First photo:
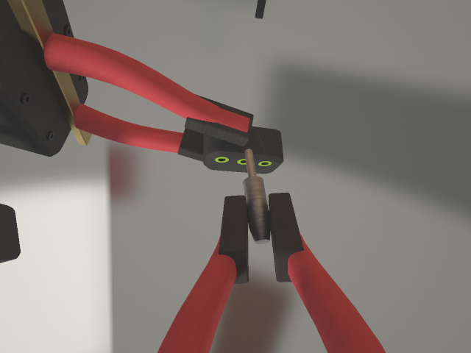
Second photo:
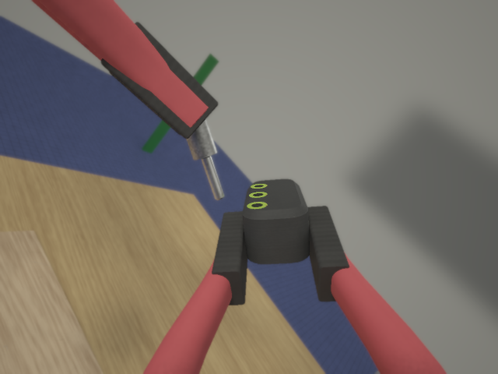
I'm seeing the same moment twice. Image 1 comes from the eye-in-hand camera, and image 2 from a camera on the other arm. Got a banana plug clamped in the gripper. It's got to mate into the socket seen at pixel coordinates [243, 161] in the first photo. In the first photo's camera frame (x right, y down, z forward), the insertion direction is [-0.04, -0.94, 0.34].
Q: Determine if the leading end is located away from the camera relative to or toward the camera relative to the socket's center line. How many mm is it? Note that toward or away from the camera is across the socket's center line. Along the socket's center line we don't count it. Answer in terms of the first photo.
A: toward, 15 mm

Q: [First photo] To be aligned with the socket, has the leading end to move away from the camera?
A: yes

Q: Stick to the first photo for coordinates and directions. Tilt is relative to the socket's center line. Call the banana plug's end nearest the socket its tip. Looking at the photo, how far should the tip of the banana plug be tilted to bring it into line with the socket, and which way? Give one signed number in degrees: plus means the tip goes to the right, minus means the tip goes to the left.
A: 4°

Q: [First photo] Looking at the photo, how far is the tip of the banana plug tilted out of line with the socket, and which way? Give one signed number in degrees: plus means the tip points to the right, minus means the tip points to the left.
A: -4°

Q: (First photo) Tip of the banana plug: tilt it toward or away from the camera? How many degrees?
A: Toward, 11°

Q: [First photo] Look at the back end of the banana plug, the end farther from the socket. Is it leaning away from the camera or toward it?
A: Toward it
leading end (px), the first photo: [248, 150]
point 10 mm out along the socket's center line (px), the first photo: [244, 178]
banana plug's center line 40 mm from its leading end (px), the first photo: [259, 226]
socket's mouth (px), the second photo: [258, 194]
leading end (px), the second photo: [220, 198]
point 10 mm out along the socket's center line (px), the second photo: [256, 170]
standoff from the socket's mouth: 0 mm
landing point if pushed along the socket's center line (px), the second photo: [220, 199]
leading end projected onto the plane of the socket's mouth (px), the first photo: [248, 149]
